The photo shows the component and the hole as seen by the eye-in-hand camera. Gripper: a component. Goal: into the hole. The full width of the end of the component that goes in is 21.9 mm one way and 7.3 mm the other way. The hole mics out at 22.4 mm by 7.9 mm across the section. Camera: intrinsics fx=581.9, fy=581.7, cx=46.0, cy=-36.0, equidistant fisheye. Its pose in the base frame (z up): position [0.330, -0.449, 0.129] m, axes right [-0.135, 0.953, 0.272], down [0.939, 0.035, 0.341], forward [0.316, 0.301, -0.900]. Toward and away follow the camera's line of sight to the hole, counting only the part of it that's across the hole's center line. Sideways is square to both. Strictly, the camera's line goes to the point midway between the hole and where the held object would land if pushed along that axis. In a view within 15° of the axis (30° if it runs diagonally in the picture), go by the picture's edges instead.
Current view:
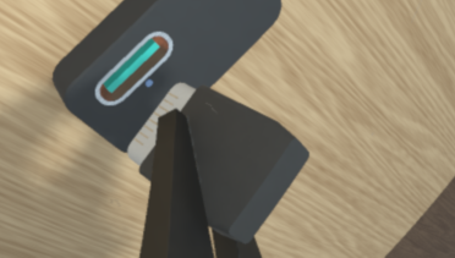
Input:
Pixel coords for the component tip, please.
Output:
[159, 122]

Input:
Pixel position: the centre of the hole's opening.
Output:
[134, 69]

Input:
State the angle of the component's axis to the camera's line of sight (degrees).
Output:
44

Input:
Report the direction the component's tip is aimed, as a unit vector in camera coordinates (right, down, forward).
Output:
[-0.43, -0.16, 0.89]

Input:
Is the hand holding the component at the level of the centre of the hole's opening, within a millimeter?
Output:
No

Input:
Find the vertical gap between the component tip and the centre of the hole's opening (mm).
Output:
19.4

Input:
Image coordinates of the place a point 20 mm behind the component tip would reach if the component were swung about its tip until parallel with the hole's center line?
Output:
[199, 174]

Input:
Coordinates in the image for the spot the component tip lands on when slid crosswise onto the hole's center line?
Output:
[167, 109]

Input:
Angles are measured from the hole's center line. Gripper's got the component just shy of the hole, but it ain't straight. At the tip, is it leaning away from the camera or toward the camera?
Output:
Away

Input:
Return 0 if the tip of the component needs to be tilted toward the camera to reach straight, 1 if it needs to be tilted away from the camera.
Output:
0

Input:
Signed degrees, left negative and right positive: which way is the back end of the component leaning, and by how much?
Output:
+14°

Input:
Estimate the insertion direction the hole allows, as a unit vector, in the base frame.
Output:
[0.00, 0.00, -1.00]

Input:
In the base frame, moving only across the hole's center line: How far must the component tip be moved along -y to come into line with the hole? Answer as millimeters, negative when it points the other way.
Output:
-1.2

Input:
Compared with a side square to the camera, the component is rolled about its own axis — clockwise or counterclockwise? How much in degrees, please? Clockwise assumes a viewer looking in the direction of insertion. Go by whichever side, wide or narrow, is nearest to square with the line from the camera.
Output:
5 degrees clockwise

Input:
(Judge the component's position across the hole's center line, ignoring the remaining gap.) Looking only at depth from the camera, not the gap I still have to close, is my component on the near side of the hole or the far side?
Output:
It's on the far side.

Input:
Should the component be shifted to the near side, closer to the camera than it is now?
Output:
Yes

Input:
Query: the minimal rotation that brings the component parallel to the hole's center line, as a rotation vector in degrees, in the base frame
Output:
[8, 11, 0]

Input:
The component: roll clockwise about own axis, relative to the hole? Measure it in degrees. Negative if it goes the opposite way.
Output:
-1

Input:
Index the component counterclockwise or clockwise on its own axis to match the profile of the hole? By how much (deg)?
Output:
1 degree clockwise
